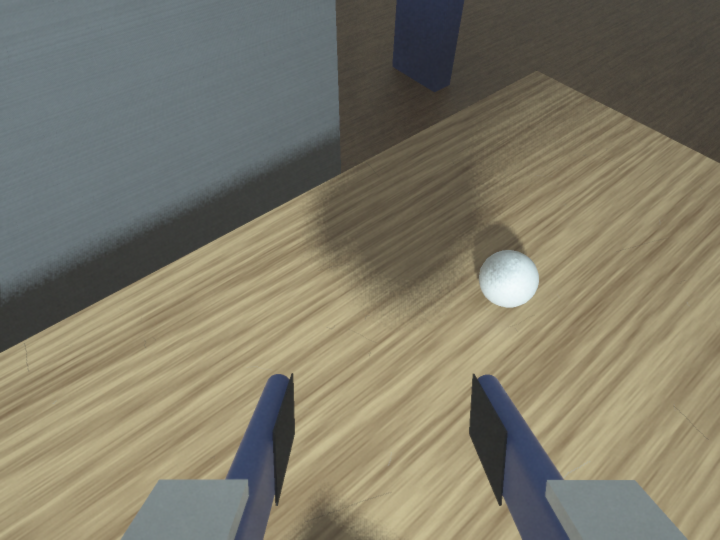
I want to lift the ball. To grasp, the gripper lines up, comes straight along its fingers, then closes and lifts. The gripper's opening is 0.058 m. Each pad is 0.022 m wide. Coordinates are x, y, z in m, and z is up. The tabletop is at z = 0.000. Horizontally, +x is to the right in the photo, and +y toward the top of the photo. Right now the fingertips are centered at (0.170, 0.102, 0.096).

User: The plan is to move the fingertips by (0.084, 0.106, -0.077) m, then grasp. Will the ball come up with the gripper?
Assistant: Yes

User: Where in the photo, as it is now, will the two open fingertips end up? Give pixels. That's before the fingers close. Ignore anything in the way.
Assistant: (463, 282) and (559, 283)

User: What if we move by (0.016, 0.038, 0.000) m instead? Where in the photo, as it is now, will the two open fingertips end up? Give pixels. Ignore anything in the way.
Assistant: (345, 307) and (498, 308)

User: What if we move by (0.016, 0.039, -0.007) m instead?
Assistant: (344, 315) and (492, 315)

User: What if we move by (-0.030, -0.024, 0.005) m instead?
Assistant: (182, 478) and (384, 479)

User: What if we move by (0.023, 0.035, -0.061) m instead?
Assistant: (362, 380) and (483, 381)

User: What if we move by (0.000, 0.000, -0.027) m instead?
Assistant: (301, 430) and (456, 431)

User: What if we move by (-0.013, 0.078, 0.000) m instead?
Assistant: (280, 229) and (414, 229)
